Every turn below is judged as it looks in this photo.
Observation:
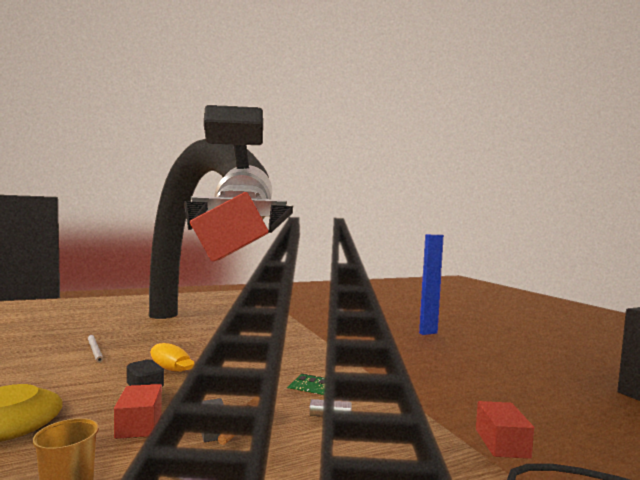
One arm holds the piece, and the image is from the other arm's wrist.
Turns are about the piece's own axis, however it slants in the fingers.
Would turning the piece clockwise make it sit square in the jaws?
Yes
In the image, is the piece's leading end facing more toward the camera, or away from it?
Toward
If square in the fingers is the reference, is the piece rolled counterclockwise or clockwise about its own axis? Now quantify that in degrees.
Counterclockwise, 30.5 deg
